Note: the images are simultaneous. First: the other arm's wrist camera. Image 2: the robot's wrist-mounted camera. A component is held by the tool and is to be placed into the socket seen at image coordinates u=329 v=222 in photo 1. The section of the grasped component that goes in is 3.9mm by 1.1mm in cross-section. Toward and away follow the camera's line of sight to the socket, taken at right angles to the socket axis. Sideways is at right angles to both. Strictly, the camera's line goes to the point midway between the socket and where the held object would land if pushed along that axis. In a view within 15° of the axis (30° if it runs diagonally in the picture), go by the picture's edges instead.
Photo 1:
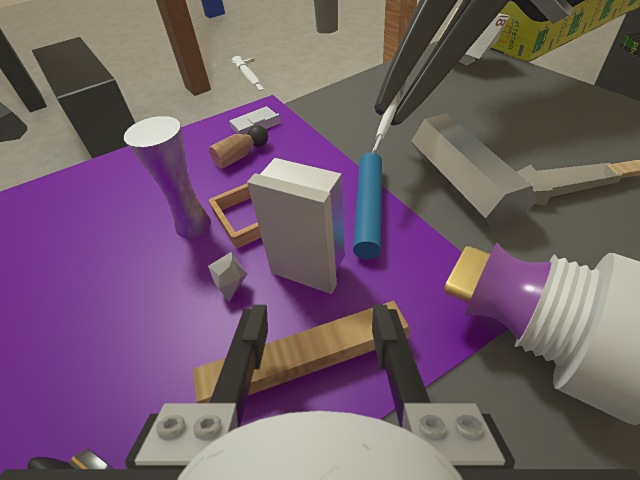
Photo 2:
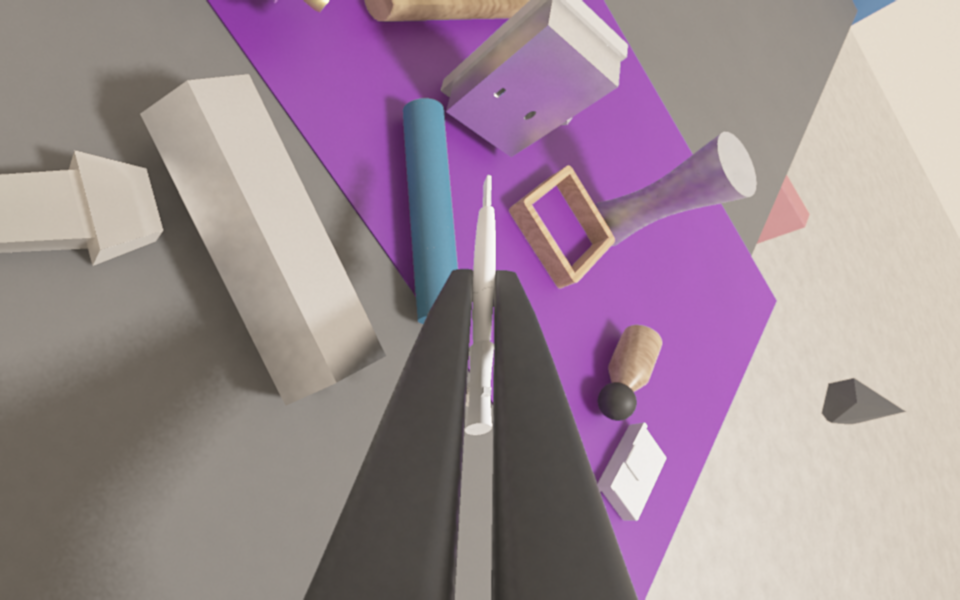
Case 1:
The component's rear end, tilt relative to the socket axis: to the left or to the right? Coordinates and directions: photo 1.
Left
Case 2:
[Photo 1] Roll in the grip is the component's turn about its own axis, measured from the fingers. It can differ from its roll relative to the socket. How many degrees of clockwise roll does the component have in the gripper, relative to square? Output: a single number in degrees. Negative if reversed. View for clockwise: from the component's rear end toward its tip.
16
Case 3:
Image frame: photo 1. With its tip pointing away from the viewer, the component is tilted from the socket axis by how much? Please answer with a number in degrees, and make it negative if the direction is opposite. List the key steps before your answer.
Tip at (373, 151)
50 mm back along its center line: (396, 96)
If it were straight, that would be at (403, 105)
The difference has a component of 3.5 px toward the viewer
At about 1.56 px/mm, that's 3.5 / 1.56 = 2.2 mm
Its rear end leans asin(2.2 / 50) = 3° that way, so its tip points away from the viewer
=> 3
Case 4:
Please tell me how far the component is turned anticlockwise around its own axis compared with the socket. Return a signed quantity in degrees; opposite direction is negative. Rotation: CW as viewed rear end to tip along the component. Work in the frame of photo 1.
22
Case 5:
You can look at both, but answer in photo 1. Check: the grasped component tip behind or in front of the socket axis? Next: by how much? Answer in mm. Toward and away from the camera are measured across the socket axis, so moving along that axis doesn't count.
11.3 mm in front
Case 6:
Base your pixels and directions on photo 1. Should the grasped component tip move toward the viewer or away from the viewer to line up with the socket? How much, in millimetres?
11.3 mm away
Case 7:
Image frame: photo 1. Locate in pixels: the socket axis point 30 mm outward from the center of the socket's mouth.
(353, 183)
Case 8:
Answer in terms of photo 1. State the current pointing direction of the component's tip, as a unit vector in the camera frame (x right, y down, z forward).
[-0.34, 0.77, -0.55]
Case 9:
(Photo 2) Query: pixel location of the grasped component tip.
(487, 179)
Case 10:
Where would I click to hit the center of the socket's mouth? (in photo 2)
(500, 92)
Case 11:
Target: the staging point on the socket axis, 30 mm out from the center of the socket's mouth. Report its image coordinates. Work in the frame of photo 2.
(486, 161)
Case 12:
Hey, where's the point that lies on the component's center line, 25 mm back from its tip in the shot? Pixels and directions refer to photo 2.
(484, 252)
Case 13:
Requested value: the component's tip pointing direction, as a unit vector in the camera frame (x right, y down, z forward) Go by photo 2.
[0.04, -0.88, 0.47]
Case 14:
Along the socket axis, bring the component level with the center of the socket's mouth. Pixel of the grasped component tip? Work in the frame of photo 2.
(510, 67)
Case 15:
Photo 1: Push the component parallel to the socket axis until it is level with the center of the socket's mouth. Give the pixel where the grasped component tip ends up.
(337, 208)
